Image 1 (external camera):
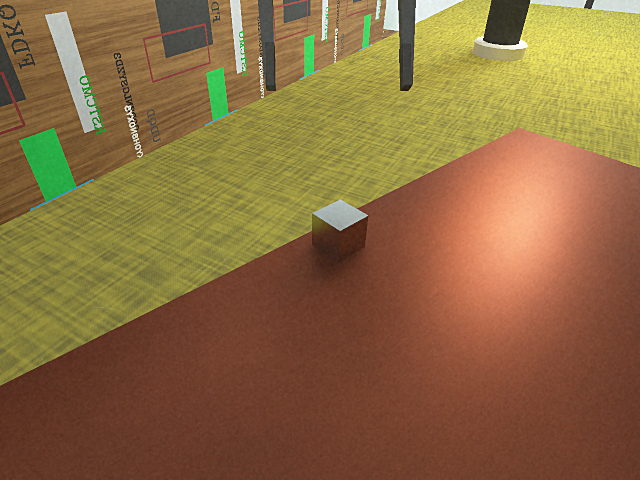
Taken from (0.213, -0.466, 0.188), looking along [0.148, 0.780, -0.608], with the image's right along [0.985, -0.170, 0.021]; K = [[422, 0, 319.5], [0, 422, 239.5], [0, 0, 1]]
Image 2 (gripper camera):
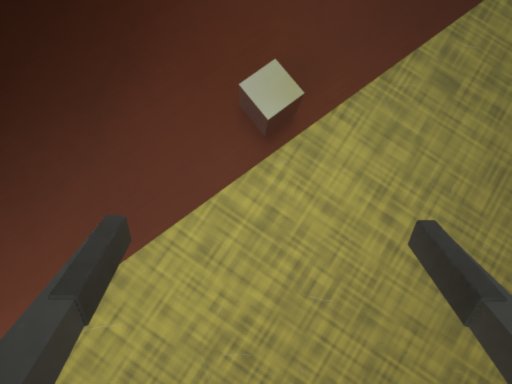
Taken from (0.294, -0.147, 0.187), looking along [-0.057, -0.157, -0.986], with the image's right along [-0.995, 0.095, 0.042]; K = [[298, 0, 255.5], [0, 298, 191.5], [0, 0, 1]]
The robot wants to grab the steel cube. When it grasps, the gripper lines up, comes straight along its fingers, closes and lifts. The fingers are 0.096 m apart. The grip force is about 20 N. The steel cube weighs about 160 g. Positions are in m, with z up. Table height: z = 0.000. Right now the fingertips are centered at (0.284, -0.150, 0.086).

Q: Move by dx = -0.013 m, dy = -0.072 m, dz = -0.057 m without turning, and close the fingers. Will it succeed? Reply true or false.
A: false

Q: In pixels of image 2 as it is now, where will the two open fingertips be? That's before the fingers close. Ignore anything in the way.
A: (187, 102) and (355, 107)

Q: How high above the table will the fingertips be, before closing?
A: 0.028 m
